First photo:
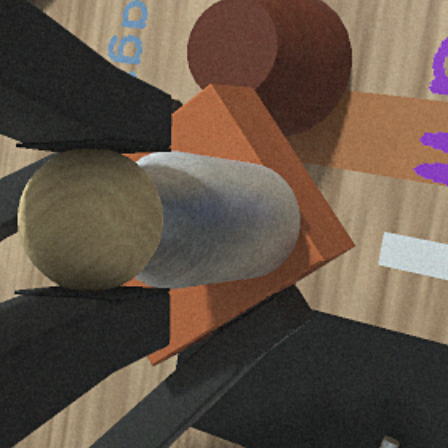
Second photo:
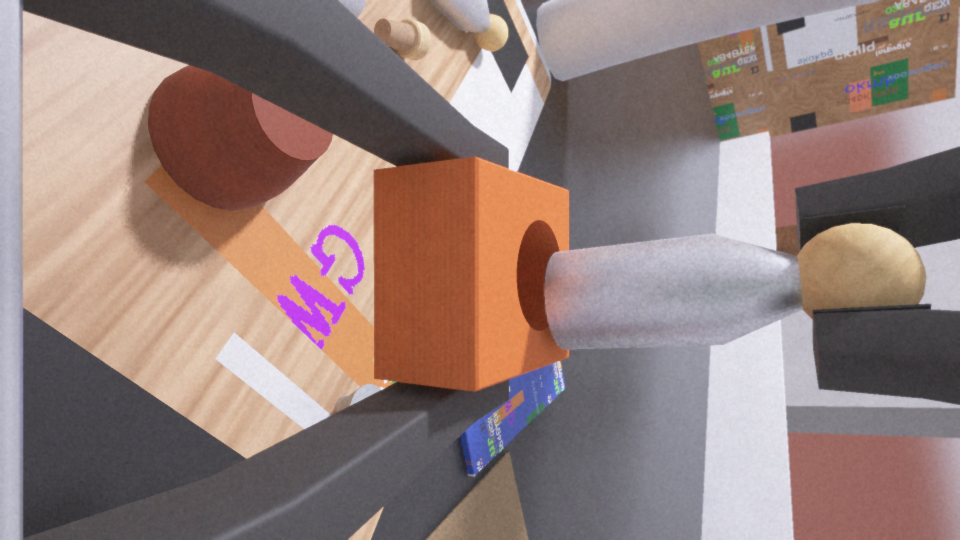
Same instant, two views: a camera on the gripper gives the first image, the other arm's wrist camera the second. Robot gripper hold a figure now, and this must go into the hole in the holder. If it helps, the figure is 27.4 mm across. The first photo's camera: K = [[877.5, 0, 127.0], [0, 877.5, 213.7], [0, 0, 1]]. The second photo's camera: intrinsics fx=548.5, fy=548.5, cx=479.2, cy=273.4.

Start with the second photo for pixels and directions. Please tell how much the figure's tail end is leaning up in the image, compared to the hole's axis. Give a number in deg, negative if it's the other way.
5
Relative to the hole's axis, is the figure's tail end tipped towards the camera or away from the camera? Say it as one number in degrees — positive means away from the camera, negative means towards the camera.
2
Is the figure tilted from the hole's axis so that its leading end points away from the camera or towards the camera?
towards
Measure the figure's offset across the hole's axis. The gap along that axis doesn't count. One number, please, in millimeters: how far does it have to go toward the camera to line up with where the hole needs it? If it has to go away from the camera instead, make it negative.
+11 mm
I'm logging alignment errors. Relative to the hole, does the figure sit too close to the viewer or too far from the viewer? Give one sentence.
It sits too far from the viewer.
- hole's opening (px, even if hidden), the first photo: (199, 218)
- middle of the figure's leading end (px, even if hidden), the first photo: (245, 220)
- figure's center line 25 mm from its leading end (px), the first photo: (200, 220)
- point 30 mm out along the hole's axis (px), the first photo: (142, 231)
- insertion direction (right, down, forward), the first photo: [0.48, -0.09, 0.87]
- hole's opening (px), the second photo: (541, 275)
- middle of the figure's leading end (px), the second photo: (561, 300)
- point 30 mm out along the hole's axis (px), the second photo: (657, 275)
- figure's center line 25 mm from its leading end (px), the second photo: (652, 293)
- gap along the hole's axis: 1 mm
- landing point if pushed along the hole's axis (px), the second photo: (556, 300)
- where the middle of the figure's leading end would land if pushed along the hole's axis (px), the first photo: (247, 220)
